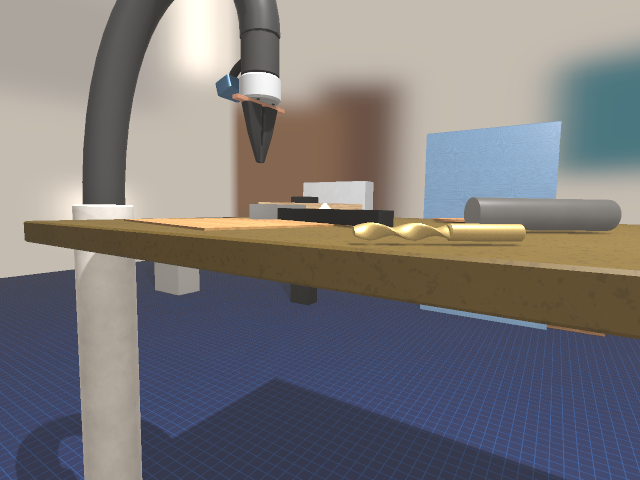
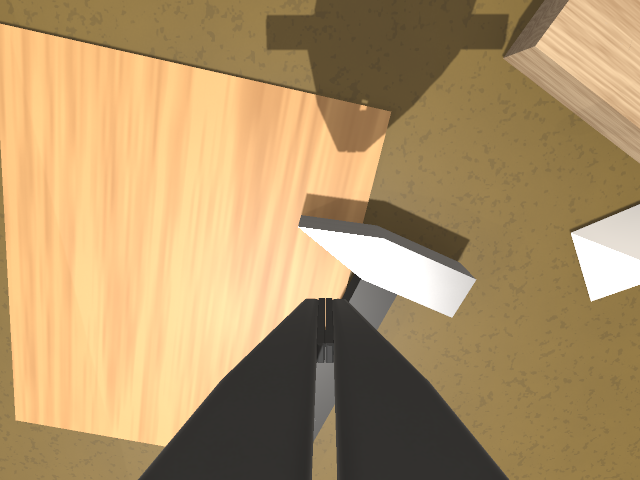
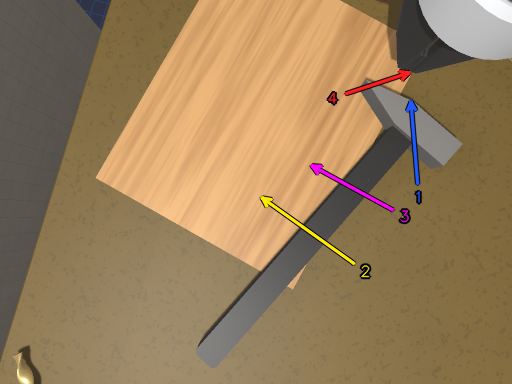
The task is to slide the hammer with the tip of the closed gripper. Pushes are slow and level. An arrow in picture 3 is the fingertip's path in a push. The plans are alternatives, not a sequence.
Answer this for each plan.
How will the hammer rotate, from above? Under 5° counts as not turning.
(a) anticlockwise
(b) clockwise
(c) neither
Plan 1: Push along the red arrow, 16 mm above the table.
b
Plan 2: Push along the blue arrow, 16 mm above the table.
a
